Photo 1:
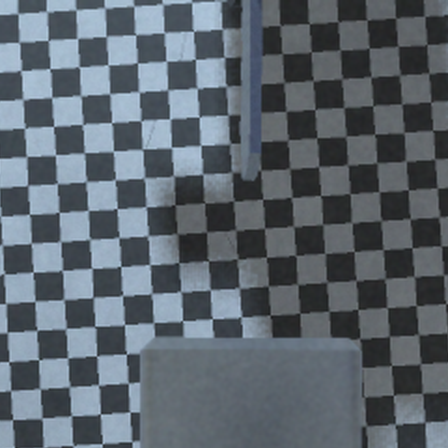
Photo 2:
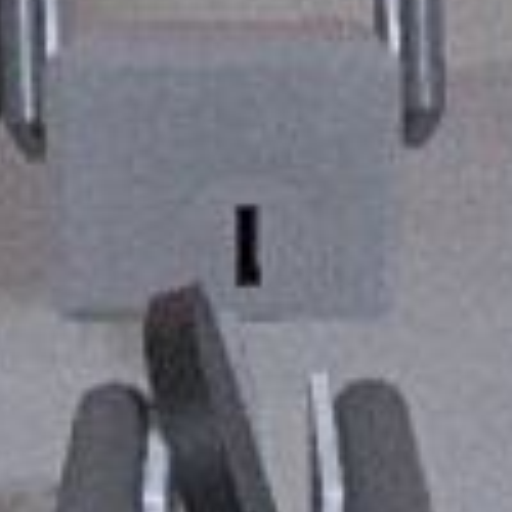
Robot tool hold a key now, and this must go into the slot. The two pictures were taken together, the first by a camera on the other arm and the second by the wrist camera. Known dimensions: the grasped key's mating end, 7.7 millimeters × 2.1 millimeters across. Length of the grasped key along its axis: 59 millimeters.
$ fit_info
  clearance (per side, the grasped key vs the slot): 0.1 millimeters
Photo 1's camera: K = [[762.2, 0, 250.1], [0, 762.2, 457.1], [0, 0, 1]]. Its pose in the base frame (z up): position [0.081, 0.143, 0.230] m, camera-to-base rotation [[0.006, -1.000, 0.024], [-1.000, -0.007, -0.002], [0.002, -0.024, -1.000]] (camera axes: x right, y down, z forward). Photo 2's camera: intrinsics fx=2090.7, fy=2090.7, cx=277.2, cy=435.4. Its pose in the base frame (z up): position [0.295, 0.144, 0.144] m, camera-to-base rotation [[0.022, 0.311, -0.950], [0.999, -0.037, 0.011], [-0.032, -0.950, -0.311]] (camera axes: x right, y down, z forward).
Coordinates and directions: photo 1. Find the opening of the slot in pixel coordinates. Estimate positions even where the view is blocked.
(241, 348)
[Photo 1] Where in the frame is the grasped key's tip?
(249, 178)
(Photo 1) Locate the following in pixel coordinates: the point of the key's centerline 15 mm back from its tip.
(250, 90)
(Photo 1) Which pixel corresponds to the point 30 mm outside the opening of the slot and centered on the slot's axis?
(242, 171)
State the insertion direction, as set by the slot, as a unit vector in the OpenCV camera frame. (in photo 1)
[-0.01, 1.00, 0.04]
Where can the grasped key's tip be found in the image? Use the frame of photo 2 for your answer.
(235, 350)
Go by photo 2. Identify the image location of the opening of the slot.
(247, 245)
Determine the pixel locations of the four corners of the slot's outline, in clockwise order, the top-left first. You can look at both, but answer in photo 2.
(234, 203), (259, 203), (260, 286), (235, 287)
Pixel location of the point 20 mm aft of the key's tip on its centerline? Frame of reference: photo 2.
(235, 409)
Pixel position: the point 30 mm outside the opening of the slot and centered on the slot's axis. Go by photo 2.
(249, 304)
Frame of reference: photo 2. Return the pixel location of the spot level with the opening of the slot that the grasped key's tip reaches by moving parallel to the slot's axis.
(235, 284)
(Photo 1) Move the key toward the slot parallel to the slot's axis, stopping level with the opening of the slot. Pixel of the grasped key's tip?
(248, 350)
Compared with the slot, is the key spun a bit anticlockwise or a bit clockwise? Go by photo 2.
anticlockwise
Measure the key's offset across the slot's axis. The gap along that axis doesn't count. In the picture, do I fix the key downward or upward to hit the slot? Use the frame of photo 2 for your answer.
Fix it upward in the picture.
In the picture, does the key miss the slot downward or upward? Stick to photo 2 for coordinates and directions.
It misses downward in the picture.
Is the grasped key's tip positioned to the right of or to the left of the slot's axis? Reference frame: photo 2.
Left
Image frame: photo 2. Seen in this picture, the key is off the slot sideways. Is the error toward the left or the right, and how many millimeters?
Toward the left, 1.1 mm
